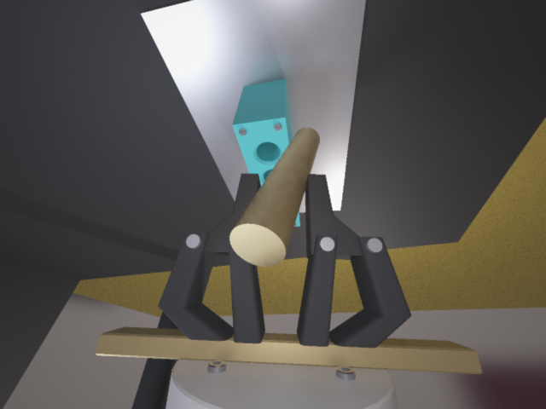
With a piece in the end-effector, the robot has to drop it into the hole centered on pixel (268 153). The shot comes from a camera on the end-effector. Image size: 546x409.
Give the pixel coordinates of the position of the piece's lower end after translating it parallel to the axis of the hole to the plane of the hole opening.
(305, 131)

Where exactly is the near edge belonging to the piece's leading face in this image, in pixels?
(308, 127)

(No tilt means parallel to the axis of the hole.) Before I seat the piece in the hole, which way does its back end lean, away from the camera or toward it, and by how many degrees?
Toward the camera, by 16.7 degrees.

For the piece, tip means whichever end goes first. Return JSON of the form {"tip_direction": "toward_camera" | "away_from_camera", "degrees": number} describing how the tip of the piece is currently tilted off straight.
{"tip_direction": "away_from_camera", "degrees": 16.7}

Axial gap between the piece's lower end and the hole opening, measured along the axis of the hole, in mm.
9.9 mm

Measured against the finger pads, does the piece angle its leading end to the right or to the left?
right

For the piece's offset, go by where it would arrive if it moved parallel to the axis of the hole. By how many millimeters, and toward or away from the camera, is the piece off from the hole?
17.7 mm toward the camera.

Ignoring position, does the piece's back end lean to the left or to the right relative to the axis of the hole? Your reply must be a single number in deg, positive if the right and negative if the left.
-13.0

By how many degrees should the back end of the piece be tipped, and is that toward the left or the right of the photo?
13.0°, toward the right.

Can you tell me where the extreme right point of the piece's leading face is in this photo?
(319, 141)

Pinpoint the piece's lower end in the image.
(306, 140)
